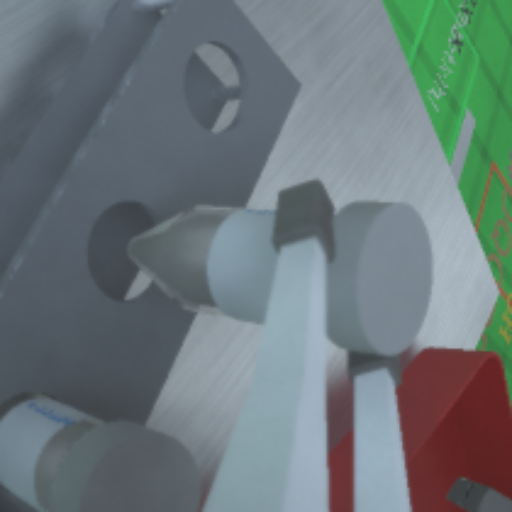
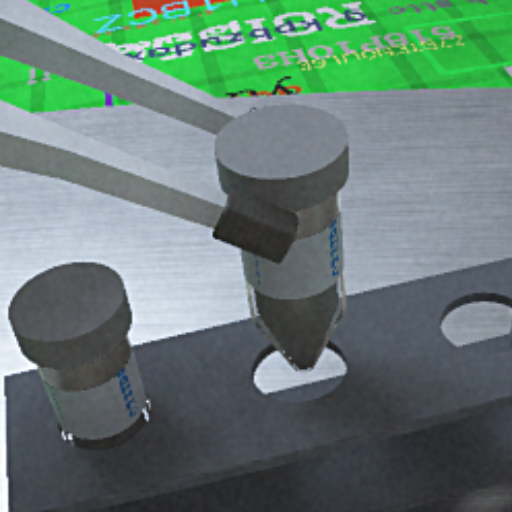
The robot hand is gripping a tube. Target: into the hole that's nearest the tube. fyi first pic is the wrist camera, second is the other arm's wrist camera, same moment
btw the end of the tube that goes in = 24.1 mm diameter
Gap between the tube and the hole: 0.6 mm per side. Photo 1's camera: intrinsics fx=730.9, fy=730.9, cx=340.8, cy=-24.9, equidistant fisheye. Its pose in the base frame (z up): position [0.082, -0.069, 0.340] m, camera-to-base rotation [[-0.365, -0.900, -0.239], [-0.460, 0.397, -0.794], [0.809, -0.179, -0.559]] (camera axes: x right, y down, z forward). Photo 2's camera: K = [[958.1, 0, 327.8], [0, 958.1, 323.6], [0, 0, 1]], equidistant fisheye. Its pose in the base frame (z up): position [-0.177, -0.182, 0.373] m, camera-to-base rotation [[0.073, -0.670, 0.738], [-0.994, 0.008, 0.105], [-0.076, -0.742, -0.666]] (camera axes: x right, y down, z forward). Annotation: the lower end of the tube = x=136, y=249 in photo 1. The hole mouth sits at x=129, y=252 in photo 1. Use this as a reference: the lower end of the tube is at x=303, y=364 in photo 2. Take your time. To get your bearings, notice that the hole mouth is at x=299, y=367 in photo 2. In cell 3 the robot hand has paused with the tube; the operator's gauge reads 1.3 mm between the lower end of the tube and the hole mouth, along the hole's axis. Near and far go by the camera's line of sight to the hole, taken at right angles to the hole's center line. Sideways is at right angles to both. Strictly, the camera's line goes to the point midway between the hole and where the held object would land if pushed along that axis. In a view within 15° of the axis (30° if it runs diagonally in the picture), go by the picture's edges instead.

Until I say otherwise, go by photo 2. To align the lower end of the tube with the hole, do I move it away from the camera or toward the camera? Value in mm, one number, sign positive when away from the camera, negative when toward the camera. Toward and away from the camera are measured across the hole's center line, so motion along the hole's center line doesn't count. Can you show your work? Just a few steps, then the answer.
Photo 2: tip at x=303, y=364, hole at x=299, y=367
Photo 1: tip at x=136, y=249, hole at x=129, y=252
Let g be the gap along the axis, d the offset away from photo 2's camera, and s the offset to the right in photo 2
s ≈ 1.3 mm
In photo 2 it looks 0.7 mm out along the axis: 0.72 g + 0.7 d = 0.7
In photo 1 it looks 1.6 mm out along the axis: 0.62 g - 0.65 d + 0.44 s = 1.6
Solving: g = 1.3 mm, d = -0.3 mm
Answer: 0.3
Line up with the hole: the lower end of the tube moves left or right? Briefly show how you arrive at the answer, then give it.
Tip at x=303, y=364, hole at x=299, y=367
Gap along the axis ≈ 1.3 mm
Pushed straight in, it lands at x=304, y=367
Its miss has a component of 4.9 px right
Scale that way ≈ 3.77 px/mm
Offset = 4.9 / 3.77 = 1.3 mm
Answer: left
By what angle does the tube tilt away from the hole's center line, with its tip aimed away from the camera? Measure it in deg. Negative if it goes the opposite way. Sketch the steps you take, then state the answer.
If it were straight, the tube would be seen about 46° from end-on
It's seen about 43° from end-on
Its back end leans 46 - 43 = 3° toward the camera, so its tip points away from the camera
Answer: 3
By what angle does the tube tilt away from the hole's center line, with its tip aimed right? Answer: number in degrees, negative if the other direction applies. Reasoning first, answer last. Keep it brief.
Tip at x=303, y=364
50 mm back along its center line: x=288, y=215
If it were straight, that would be at x=283, y=209
The difference has a component of 3.9 px right
At about 4.35 px/mm, that's 3.9 / 4.35 = 0.9 mm
Its back end leans asin(0.9 / 50) = 1° that way, so its tip points left
Answer: -1
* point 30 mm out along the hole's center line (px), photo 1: x=216, y=263
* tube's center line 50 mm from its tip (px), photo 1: x=304, y=271
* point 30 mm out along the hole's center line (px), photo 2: x=287, y=280
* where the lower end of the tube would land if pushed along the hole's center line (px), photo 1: x=133, y=248
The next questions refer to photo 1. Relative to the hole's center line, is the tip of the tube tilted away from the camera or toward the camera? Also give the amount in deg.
toward, 3 degrees
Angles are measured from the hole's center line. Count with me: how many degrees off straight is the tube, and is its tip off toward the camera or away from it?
3 degrees, toward the camera.
